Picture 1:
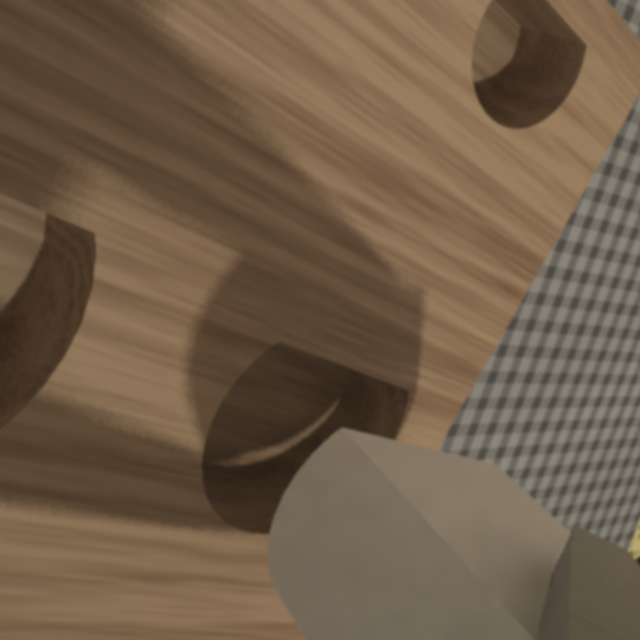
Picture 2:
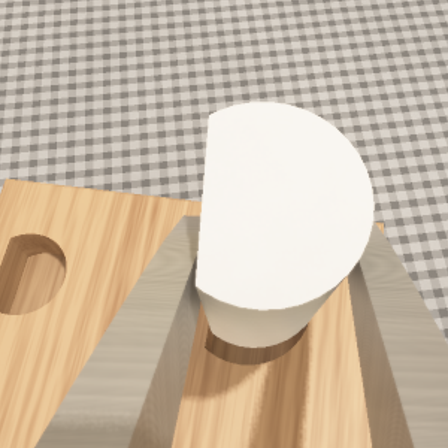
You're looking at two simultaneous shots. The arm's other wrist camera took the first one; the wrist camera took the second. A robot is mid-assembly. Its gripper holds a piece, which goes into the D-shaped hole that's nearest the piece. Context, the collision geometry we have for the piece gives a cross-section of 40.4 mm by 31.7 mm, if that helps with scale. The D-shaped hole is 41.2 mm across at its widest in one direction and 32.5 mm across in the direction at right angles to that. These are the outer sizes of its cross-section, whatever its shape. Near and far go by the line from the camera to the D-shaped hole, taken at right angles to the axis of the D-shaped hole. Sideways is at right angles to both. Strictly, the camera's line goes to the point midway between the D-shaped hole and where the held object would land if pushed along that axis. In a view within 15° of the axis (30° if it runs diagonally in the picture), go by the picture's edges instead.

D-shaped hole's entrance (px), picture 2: [249, 301]
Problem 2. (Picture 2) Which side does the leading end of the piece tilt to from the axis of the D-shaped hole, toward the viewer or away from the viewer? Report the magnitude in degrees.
away, 8°
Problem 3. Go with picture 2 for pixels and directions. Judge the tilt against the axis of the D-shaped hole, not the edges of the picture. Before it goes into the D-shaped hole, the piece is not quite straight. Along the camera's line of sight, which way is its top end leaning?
Toward the camera
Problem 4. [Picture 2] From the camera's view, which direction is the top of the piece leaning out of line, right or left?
Right
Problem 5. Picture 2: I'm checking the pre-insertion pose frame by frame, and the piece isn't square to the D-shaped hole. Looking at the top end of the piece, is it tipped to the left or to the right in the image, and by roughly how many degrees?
To the right, about 2°
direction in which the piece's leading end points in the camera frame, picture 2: [-0.05, 0.34, 0.94]
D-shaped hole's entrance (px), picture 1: [314, 428]
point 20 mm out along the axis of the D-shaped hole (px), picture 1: [383, 488]
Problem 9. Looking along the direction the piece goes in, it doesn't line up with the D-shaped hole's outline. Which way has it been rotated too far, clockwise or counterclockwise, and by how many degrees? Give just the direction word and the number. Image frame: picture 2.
counterclockwise 5
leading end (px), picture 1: [390, 511]
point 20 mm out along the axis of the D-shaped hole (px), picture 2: [248, 281]
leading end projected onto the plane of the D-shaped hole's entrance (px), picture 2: [255, 301]
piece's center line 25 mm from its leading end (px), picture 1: [479, 613]
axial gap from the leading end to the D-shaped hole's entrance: 23.4 mm
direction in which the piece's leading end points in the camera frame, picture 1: [-0.58, -0.34, 0.74]
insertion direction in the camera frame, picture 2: [-0.01, 0.46, 0.89]
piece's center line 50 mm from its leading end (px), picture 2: [261, 229]
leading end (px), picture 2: [255, 277]
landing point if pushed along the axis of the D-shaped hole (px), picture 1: [309, 439]
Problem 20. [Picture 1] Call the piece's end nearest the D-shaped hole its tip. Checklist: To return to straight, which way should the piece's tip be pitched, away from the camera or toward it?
The tip should be pitched 6° toward the camera.
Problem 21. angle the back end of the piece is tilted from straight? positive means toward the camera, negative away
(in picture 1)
+6°
